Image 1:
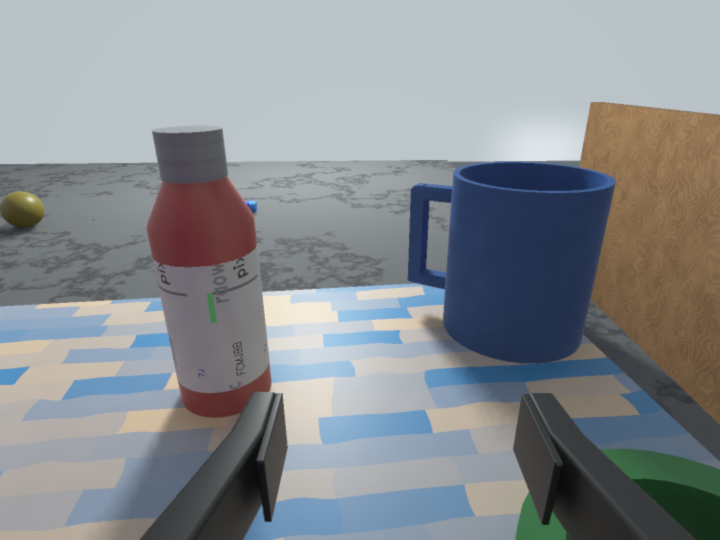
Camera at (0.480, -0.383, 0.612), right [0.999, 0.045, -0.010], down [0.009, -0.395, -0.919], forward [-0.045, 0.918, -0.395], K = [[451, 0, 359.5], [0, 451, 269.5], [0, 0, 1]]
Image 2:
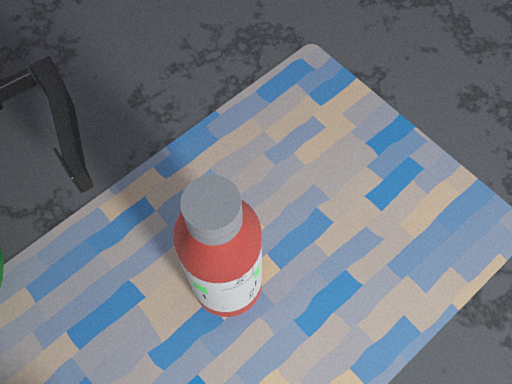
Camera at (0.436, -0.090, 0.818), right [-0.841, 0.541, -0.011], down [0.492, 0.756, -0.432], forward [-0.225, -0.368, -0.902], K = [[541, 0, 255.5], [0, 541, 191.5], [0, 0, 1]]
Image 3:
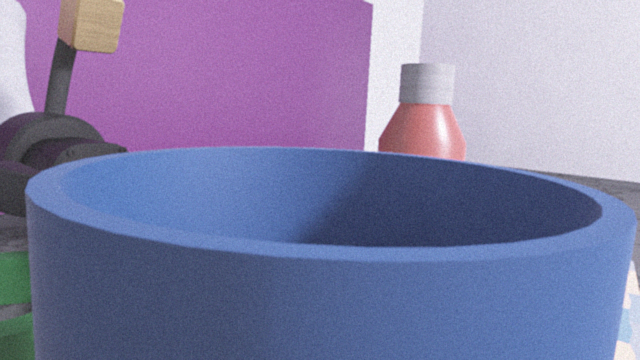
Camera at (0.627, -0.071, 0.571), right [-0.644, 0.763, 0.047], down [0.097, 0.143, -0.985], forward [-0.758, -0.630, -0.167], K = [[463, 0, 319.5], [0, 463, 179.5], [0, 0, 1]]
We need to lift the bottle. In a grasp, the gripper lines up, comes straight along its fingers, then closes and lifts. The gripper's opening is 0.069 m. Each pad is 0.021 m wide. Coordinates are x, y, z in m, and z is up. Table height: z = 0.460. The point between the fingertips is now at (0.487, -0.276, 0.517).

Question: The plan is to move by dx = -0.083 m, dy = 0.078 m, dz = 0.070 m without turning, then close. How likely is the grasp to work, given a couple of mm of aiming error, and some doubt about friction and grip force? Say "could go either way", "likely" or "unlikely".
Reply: unlikely

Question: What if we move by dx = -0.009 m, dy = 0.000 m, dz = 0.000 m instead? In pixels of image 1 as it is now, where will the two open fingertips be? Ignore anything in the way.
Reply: (254, 419) and (484, 421)

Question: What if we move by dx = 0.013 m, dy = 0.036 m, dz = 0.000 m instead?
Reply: (339, 354) and (526, 354)
